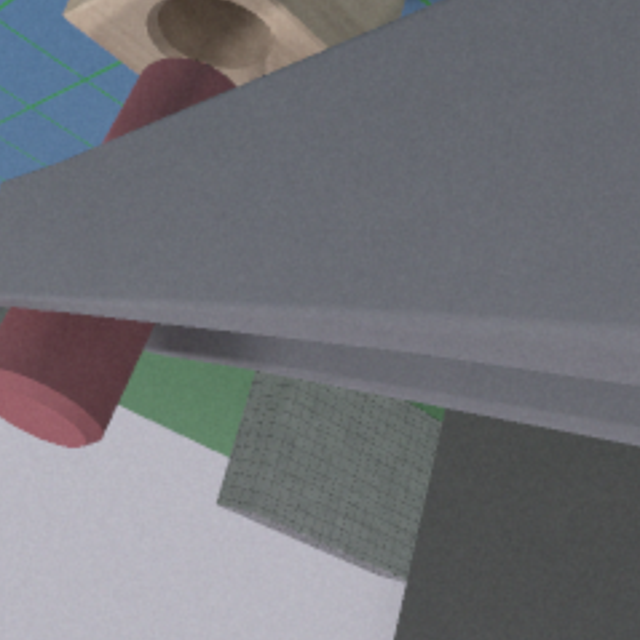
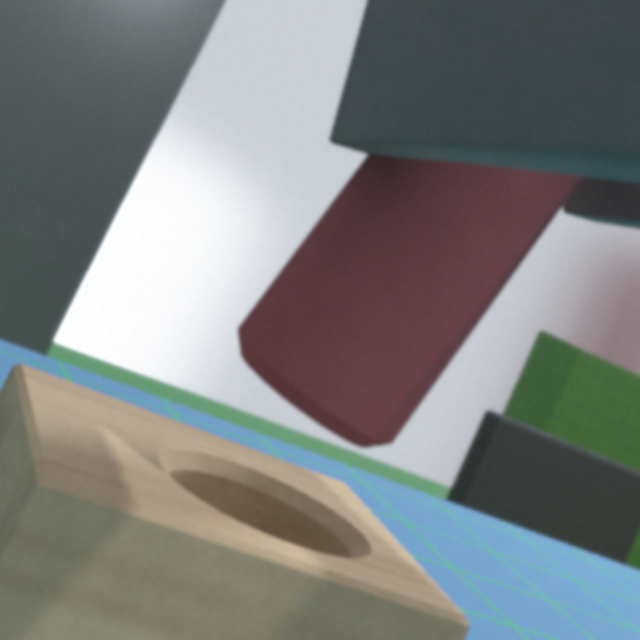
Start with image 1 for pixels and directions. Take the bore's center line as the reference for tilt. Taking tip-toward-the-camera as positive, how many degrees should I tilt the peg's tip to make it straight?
10 degrees
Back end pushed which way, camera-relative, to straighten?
Away from the camera.
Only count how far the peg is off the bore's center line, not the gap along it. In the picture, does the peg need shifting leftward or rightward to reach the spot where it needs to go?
It needs shifting leftward.
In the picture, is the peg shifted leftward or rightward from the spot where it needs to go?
It's shifted rightward.
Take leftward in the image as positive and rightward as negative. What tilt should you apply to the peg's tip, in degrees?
6°
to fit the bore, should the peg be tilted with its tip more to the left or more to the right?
left
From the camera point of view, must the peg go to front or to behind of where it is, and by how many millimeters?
To front, 0.7 mm
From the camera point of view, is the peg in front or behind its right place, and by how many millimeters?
Behind, 0.7 mm
